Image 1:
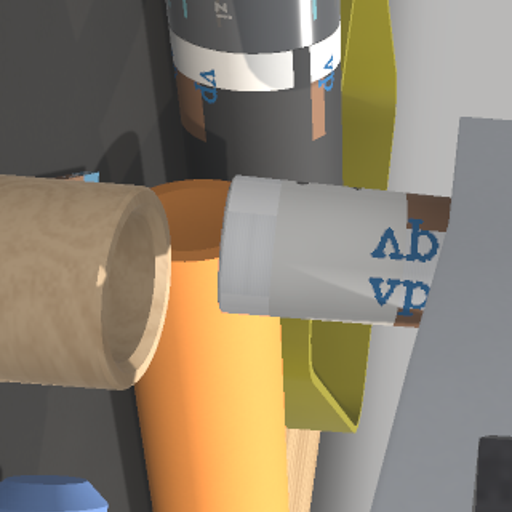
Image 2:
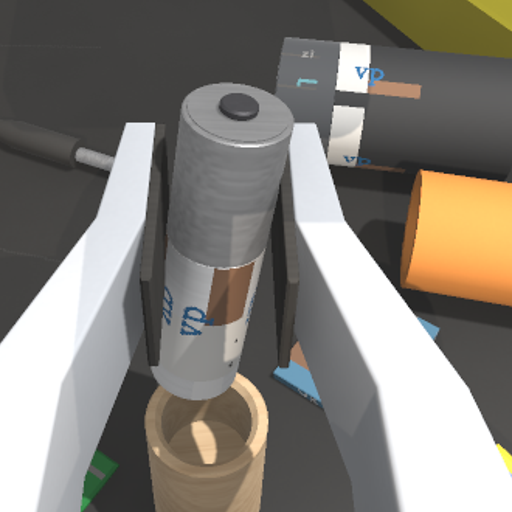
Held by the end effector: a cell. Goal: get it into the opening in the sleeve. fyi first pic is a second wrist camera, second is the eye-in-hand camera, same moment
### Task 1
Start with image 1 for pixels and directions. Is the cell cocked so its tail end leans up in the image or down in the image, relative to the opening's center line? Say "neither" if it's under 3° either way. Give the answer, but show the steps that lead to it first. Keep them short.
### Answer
Leading end at [226, 243]
20 mm back along its center line: [418, 260]
If it were straight, that would be at [419, 258]
The difference has a component of 1.4 px down in the image
At about 9.45 px/mm, that's 1.4 / 9.45 = 0.1 mm
Its tail end leans asin(0.1 / 20) = 0° that way
Final answer: neither

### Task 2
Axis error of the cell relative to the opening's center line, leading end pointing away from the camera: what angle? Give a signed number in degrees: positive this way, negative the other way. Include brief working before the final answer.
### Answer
If it were straight, the cell would be seen about 76° from end-on
It's seen about 85° from end-on
Its tail end leans 85 - 76 = 9° farther from the camera, so its leading end points closer to the camera
Final answer: -9

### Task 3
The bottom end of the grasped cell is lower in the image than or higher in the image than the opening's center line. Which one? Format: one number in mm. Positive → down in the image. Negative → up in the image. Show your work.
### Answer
Leading end at [226, 243], opening at [139, 287]
Gap along the axis ≈ 7.7 mm
Pushed straight in, it lands at [150, 237]
Its miss has a component of 51.0 px up in the image
Scale that way ≈ 9.81 px/mm
Offset = 51.0 / 9.81 = 5.2 mm
Final answer: -5.2

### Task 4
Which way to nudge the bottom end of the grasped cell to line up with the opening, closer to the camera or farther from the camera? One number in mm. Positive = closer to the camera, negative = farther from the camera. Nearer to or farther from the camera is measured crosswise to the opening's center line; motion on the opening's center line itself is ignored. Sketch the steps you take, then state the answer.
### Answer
Image 1: leading end at [226, 243], opening at [139, 287]
Image 2: leading end at [193, 365], opening at [206, 417]
Let g be the gap along the axis, d the offset away from image 1's camera, and s the offset downward in image 1
s ≈ -5.2 mm
In image 1 it looks 7.9 mm out along the axis: 0.95 g + 0.32 d + 0.01 s = 7.9
In image 2 it looks -2.0 mm across the axis (right is positive): 0.75 d + 0.66 s = -2.0
Solving: g = 7.7 mm, d = 1.9 mm
Final answer: +1.9
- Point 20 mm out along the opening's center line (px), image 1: [337, 303]
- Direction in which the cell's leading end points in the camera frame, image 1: [-0.98, -0.10, -0.20]
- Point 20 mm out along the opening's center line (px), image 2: [205, 349]
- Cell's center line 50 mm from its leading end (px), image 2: [238, 111]
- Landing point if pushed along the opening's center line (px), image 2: [194, 389]
